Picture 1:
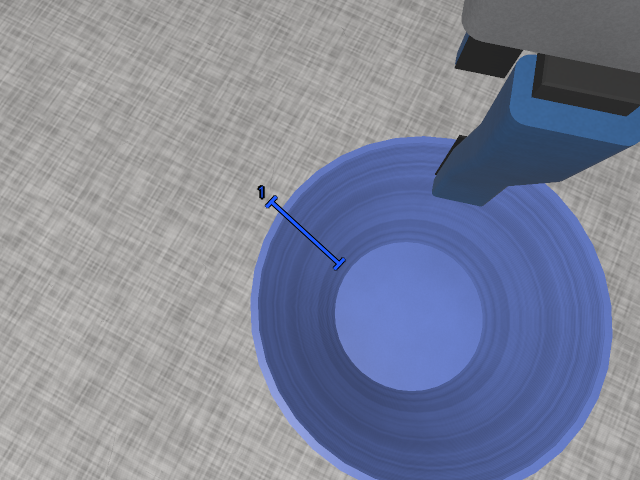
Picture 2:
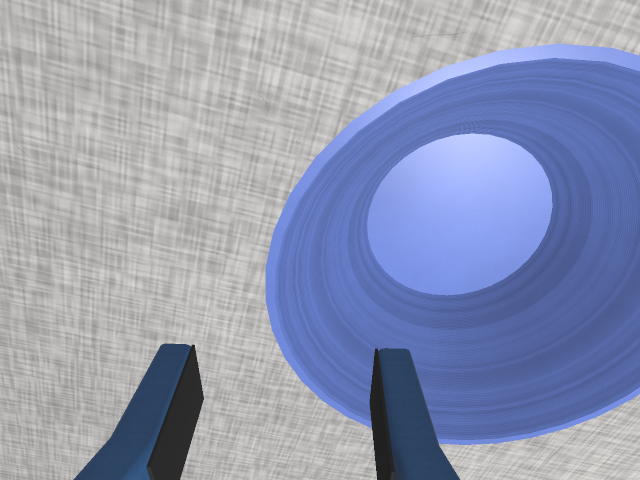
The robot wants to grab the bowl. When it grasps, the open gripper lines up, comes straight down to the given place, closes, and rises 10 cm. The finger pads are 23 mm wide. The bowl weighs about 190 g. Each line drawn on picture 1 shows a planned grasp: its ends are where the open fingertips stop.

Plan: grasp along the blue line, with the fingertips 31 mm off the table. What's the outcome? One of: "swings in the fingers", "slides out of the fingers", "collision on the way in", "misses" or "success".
swings in the fingers
